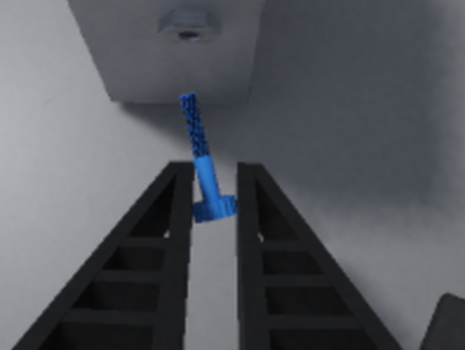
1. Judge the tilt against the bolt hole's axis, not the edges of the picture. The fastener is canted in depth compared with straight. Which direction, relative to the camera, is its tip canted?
Toward the camera
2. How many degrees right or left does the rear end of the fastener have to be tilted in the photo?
15° left.
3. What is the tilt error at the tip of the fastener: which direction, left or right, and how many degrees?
Left, 15°
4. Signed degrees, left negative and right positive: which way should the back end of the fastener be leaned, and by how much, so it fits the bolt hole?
-15°
